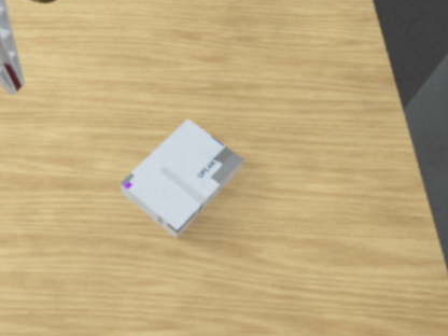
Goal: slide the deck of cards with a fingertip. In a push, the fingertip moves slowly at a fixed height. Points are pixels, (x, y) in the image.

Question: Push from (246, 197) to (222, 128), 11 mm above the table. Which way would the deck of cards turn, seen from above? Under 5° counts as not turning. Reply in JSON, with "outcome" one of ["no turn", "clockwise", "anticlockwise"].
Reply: {"outcome": "anticlockwise"}

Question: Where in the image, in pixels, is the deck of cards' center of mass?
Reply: (182, 175)
